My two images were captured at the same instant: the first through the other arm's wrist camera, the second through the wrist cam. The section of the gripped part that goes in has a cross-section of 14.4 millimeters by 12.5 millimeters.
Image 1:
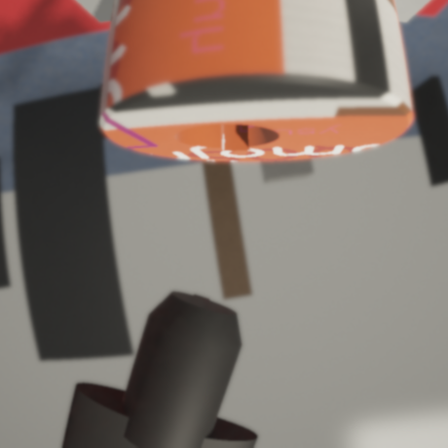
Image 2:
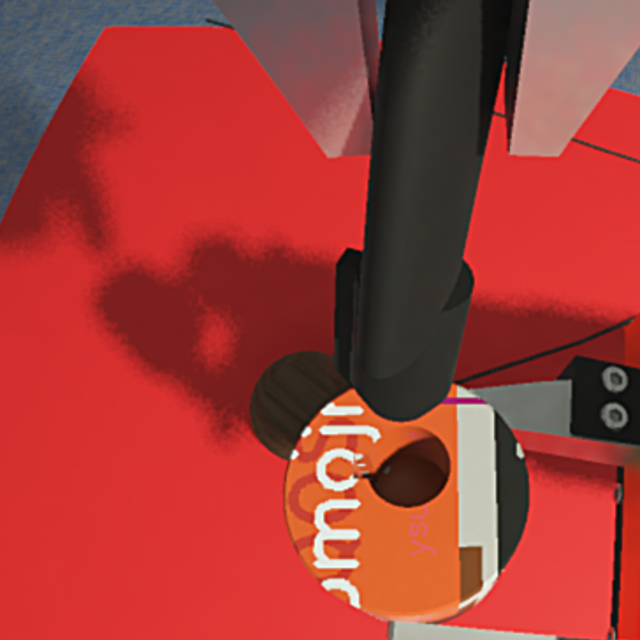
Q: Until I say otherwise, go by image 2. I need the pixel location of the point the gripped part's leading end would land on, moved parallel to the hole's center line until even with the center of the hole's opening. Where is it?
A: (407, 445)
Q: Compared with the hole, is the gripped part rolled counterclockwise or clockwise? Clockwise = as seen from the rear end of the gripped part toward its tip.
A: Clockwise
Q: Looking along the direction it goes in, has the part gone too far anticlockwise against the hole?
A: No
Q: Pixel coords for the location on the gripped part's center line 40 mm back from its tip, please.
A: (442, 95)
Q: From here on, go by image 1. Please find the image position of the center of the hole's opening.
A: (227, 137)
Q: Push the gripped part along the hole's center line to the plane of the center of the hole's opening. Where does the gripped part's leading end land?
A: (201, 139)
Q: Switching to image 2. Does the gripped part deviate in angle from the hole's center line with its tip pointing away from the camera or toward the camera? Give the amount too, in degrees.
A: Toward, 17°
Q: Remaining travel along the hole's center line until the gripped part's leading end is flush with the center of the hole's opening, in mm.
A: 20.6 mm
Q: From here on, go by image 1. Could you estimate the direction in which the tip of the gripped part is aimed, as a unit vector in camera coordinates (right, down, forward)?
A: [0.31, -0.93, 0.20]
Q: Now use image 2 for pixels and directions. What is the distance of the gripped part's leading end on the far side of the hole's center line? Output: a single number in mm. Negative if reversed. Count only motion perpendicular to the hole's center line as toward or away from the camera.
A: 3.3
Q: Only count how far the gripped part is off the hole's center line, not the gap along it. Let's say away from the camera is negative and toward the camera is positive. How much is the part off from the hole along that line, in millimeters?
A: -3.3 mm
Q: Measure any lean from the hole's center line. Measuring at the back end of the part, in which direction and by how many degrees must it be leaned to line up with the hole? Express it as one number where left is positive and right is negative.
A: +11°
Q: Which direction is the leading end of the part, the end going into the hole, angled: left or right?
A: left
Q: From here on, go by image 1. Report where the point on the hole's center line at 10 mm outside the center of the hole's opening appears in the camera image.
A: (228, 217)
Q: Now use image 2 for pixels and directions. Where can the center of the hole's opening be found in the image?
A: (408, 466)
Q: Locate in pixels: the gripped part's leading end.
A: (399, 395)
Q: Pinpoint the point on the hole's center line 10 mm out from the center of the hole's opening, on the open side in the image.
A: (404, 446)
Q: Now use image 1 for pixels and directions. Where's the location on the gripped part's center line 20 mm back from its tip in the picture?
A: (161, 434)
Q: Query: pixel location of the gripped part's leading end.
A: (204, 302)
